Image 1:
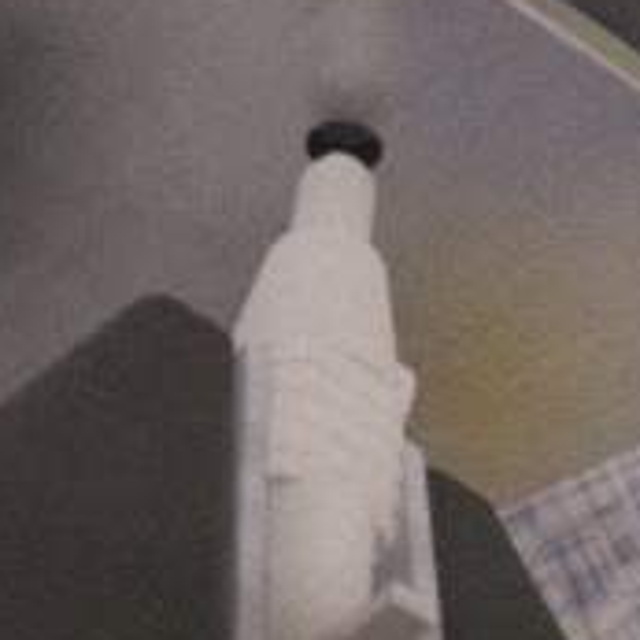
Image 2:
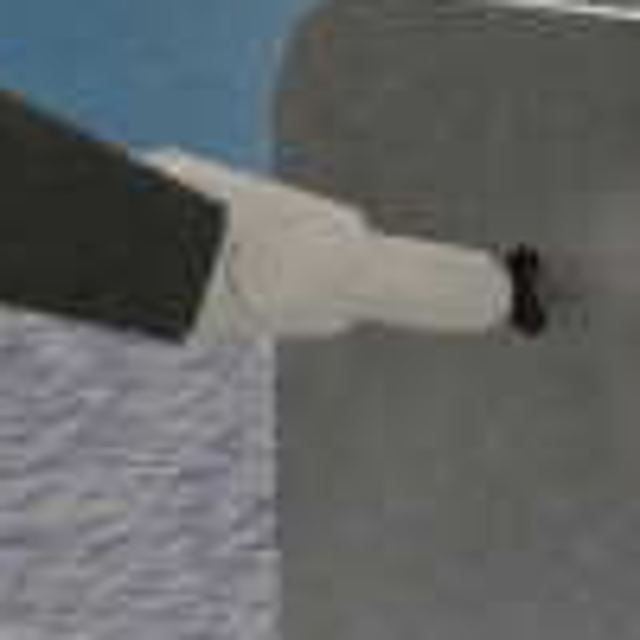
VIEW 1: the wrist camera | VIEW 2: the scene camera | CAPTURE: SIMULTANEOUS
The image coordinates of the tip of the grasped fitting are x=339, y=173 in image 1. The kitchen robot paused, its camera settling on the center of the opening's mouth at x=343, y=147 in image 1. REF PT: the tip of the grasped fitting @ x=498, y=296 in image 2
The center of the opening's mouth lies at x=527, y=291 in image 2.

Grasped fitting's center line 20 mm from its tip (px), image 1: x=313, y=351
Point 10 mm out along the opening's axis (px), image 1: x=329, y=254
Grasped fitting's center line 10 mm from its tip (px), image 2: x=368, y=276
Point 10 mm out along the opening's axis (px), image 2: x=408, y=306
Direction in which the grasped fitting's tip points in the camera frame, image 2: [0.86, 0.14, 0.49]
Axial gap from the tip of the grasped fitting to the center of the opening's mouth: 2.5 mm
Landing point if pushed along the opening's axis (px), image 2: x=527, y=293
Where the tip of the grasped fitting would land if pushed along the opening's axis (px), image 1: x=342, y=148
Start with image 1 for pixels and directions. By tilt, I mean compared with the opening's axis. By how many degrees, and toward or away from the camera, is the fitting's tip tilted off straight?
15.0 degrees, away from the camera.
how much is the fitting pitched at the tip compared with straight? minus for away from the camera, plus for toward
-15.0°
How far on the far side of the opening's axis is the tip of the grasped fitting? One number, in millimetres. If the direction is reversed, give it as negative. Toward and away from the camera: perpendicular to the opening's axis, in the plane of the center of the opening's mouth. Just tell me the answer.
0.1
